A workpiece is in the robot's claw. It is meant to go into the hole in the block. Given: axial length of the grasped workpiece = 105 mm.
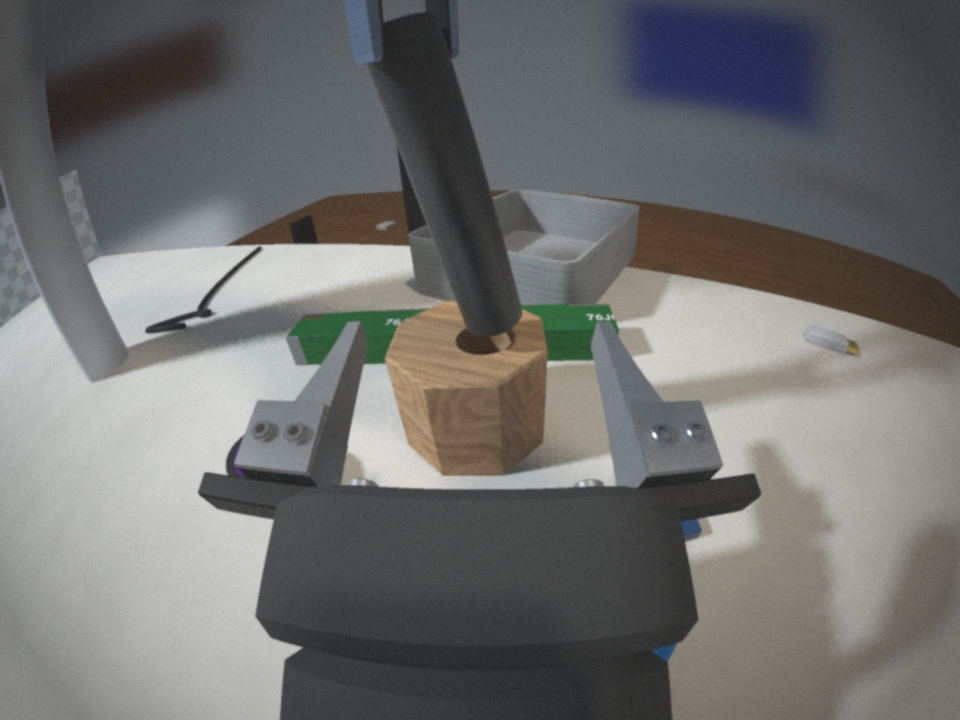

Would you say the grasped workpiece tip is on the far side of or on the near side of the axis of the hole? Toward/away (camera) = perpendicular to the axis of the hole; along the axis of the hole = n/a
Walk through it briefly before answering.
Tip at (494, 320), hole at (483, 338)
Gap along the axis ≈ 8.6 mm
Pushed straight in, it lands at (495, 340)
Its miss has a component of 2.3 px to the near side
Scale that way ≈ 1.44 px/mm
Offset = 2.3 / 1.44 = 1.6 mm
=> near side
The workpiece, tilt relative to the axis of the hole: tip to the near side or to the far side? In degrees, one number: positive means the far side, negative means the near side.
7
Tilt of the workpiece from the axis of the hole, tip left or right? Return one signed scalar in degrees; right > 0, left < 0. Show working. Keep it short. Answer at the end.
Tip at (494, 320)
50 mm back along its center line: (454, 195)
If it were straight, that would be at (486, 185)
The difference has a component of 32.1 px left
At about 3.26 px/mm, that's 32.1 / 3.26 = 9.8 mm
Its rear end leans asin(9.8 / 50) = 11° that way, so its tip points right
=> 11
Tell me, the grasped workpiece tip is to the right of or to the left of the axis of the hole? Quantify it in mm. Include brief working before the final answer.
Tip at (494, 320), hole at (483, 338)
Gap along the axis ≈ 8.6 mm
Pushed straight in, it lands at (495, 340)
Its miss has a component of 12.1 px right
Scale that way ≈ 2.61 px/mm
Offset = 12.1 / 2.61 = 4.6 mm
=> right, 4.6 mm
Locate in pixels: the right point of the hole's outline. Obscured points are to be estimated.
(511, 336)
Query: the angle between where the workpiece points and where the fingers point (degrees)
12 degrees
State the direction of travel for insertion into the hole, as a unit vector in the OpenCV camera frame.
[0.07, 0.81, 0.59]
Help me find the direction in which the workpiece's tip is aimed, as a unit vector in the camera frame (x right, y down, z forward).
[0.26, 0.70, 0.67]
